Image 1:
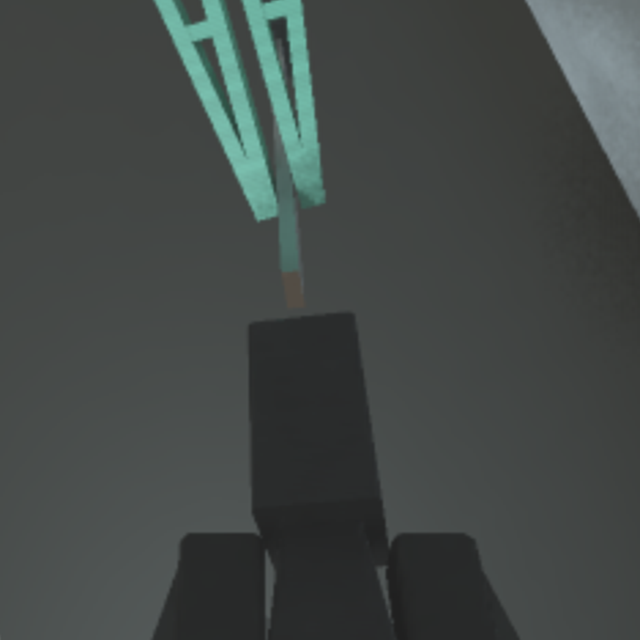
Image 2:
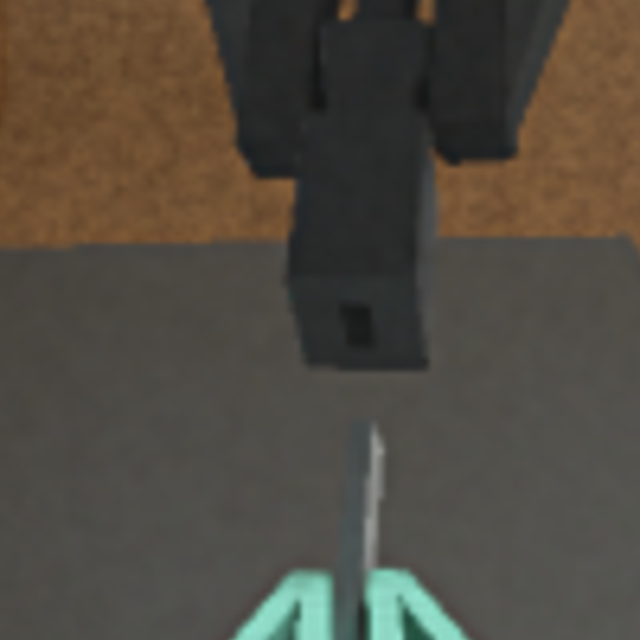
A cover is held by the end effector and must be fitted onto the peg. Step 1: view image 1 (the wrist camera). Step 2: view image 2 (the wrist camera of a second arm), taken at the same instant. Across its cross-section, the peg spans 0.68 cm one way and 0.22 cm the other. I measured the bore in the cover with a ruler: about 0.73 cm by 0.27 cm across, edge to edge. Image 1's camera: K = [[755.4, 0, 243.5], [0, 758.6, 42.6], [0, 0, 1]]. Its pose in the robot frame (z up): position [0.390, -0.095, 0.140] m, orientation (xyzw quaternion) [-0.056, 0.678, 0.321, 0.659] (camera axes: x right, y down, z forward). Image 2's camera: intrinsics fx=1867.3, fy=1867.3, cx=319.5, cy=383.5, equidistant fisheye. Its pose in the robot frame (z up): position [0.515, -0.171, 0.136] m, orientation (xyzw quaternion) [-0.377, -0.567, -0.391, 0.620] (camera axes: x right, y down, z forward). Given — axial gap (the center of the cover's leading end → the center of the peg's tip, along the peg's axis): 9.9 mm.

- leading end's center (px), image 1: x=308, y=355
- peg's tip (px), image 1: x=293, y=289
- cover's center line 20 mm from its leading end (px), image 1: x=327, y=565
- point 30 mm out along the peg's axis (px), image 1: x=312, y=565
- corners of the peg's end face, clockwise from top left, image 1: x=281, y=272, x=298, y=270, x=305, y=306, x=288, y=308
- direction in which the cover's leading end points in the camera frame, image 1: [-0.02, -0.61, 0.79]
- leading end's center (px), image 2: x=358, y=326
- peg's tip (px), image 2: x=366, y=434
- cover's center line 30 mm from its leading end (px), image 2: x=382, y=63
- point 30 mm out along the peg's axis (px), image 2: x=388, y=140
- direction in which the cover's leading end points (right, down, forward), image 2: [-0.09, 0.87, -0.49]
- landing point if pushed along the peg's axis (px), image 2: x=349, y=429
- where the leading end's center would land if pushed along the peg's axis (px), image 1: x=302, y=283

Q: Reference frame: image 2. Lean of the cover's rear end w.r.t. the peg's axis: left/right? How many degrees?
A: right, 1°

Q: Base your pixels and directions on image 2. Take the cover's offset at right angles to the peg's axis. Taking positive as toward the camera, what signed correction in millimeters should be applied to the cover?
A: -0.9 mm

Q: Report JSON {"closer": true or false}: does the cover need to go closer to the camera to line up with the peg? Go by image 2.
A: {"closer": false}

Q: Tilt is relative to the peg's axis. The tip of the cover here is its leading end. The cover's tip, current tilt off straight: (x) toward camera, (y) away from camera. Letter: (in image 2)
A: x

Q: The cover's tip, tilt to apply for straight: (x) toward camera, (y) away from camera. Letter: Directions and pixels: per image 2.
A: y

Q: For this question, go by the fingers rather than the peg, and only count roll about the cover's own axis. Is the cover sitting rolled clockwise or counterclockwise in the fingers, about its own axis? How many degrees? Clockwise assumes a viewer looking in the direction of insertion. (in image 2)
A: counterclockwise, 9°

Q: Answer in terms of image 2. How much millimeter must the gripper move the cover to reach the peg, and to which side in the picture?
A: 1.4 mm to the right

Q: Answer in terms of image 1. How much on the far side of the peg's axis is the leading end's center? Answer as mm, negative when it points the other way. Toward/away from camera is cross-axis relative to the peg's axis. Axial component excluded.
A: -1.2

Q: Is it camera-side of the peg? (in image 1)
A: Yes.
